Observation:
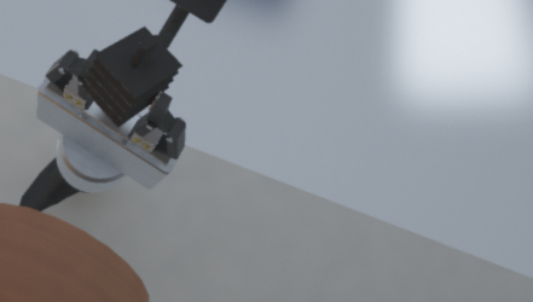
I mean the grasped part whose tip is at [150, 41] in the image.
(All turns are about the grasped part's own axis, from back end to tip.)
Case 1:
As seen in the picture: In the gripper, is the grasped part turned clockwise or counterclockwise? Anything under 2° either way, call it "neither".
clockwise

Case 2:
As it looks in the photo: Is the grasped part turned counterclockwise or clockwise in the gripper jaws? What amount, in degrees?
18.4° clockwise

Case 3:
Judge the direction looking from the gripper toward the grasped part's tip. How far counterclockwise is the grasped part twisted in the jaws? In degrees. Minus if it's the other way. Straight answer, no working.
+18.4

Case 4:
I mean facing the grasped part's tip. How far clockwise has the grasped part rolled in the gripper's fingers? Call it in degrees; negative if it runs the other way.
+18.4
